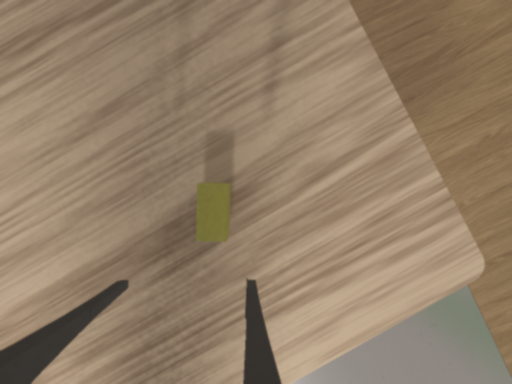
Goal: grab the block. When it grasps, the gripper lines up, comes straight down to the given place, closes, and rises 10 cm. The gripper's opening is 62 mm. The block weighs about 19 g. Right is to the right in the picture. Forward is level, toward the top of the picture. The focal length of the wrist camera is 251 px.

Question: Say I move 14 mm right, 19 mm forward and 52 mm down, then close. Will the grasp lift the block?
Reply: Yes

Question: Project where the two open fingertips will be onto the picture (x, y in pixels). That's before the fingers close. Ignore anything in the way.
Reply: [182, 228] and [267, 227]
